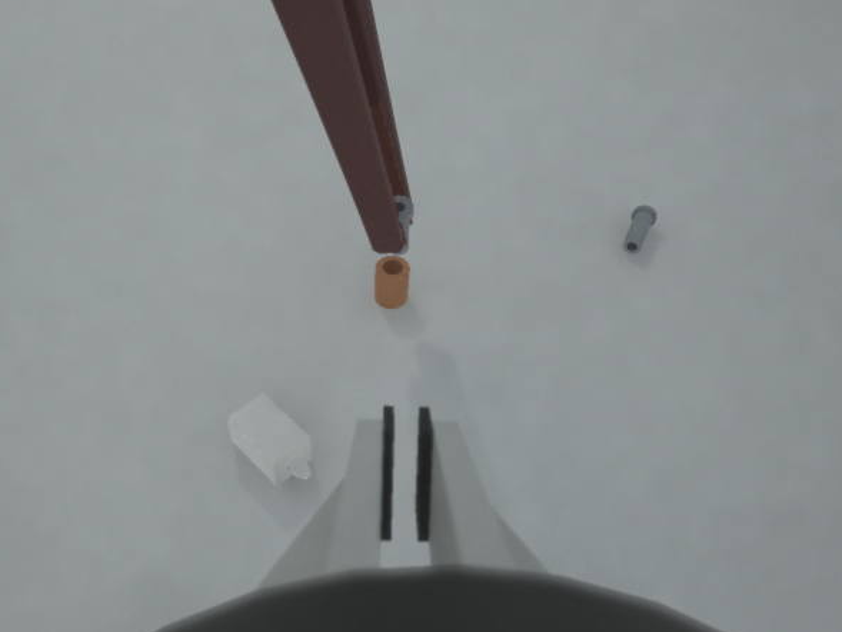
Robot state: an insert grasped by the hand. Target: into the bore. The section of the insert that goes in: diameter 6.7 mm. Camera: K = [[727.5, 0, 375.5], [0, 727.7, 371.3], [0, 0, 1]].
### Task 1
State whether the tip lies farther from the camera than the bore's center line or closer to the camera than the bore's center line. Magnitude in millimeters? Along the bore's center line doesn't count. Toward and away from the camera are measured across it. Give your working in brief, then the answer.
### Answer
Tip at (398, 247), bore at (392, 267)
Gap along the axis ≈ 9.4 mm
Pushed straight in, it lands at (397, 267)
Its miss has a component of 0.4 px closer to the camera
Scale that way ≈ 2.14 px/mm
Offset = 0.4 / 2.14 = 0.2 mm
So: 0.2 mm closer
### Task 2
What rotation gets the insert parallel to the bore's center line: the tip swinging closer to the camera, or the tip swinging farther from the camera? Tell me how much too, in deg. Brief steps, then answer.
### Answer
If it were straight, the insert would be seen about 47° from end-on
It's seen about 38° from end-on
Its upper end leans 47 - 38 = 9° closer to the camera, so its tip points farther from the camera
So: 9° closer
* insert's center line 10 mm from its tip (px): (398, 227)
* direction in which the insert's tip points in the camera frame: [0.02, 0.47, 0.88]
